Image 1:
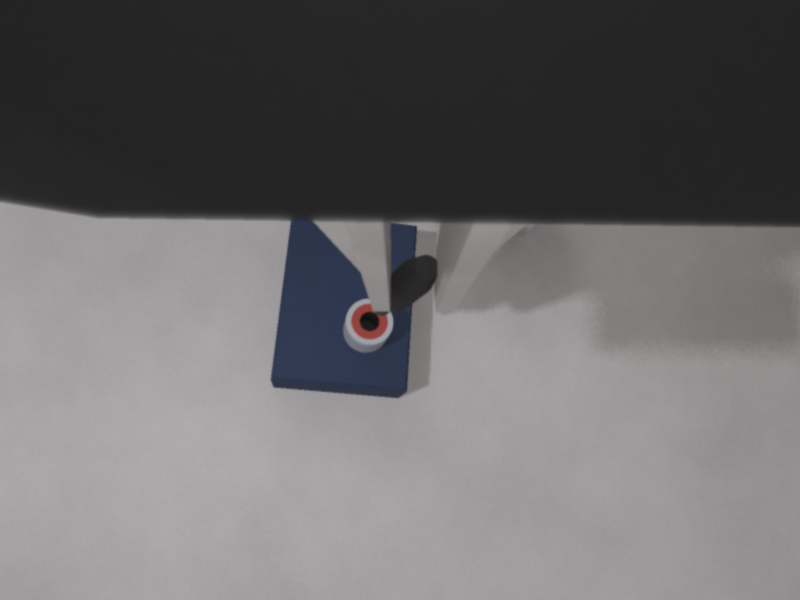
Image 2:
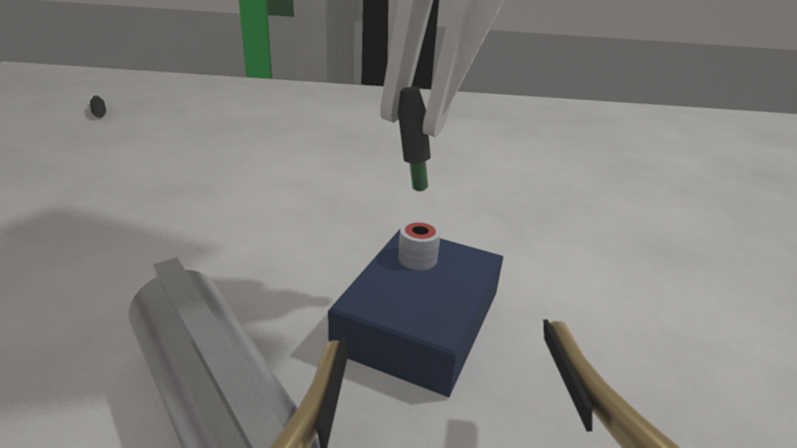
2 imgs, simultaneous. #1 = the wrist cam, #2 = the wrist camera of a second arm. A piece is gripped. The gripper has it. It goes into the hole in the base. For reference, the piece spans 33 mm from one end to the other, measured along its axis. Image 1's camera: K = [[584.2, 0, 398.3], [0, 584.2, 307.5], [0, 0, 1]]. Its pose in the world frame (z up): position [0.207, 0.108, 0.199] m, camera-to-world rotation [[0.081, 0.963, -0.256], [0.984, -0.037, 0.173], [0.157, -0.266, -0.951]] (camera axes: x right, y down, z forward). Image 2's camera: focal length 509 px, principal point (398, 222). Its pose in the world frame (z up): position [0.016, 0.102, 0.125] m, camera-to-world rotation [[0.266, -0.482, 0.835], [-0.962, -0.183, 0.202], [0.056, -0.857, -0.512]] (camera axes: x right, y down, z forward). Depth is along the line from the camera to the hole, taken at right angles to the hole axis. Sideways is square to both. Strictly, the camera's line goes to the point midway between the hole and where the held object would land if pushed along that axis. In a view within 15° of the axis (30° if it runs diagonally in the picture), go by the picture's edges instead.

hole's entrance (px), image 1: (369, 321)
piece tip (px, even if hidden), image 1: (380, 306)
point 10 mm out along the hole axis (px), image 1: (373, 312)
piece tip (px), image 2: (420, 189)
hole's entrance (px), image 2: (420, 230)
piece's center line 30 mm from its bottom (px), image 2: (410, 100)
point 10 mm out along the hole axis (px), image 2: (422, 205)
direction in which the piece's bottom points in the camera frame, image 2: [0.12, 0.88, 0.46]
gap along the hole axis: 16.0 mm
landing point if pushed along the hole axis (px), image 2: (417, 229)
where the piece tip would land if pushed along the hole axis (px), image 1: (373, 321)
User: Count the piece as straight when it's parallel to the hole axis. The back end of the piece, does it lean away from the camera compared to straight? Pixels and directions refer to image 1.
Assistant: Yes
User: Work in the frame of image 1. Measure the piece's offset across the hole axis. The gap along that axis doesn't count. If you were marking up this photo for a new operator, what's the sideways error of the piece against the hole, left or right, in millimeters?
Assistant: Right, 1.1 mm
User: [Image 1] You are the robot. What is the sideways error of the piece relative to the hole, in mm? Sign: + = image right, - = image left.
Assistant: +1.1 mm
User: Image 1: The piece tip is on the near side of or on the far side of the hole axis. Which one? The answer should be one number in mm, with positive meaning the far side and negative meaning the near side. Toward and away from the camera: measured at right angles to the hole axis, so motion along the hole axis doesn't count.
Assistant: +0.6
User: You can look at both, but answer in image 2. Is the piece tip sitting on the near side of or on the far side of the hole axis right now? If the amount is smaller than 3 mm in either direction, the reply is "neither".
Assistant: neither
